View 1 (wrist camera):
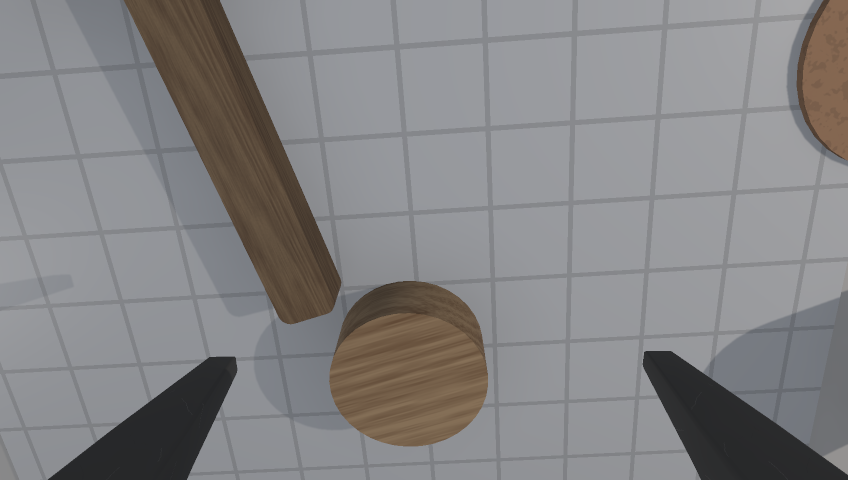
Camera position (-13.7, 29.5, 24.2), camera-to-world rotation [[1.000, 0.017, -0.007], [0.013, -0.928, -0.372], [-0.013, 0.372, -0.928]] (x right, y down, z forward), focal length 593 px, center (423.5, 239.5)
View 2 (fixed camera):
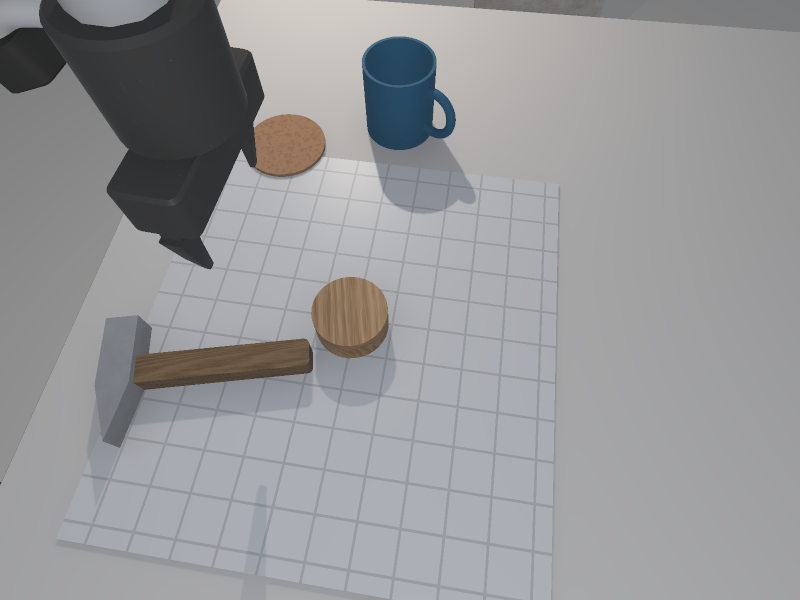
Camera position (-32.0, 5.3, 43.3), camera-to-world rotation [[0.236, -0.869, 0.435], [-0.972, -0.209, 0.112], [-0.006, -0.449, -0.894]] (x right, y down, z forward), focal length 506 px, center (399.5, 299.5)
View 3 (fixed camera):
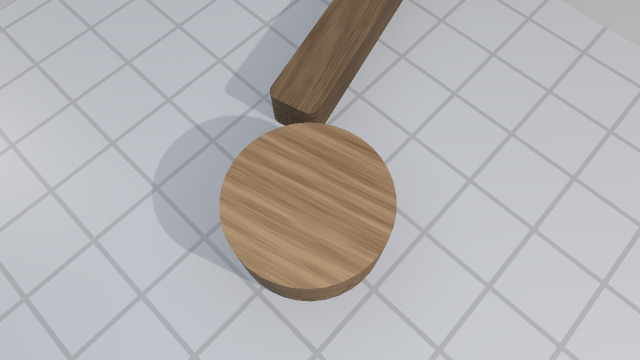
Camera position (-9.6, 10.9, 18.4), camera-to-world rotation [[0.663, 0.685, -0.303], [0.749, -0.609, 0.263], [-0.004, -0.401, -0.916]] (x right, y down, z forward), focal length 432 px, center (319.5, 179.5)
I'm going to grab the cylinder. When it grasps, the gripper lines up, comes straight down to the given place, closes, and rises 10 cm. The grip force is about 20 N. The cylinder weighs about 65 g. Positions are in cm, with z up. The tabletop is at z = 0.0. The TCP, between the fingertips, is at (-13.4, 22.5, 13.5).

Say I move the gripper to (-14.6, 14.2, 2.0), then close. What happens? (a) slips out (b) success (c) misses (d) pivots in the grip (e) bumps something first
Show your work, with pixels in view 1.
Open fingertips: (308, 374) and (501, 372)
Their height above the table: 2.0 cm
Way in: clear.
The fingers overlap it by 1.0 cm from their tips.
Width at the pads: 6.7 cm
Once gripped, the pads press on it head-on.
Weight: about 65 g
Center of mass: (409, 363), 0.2 cm horizontally from the middle of where it's gripped
The pads can hold that.
Answer: b
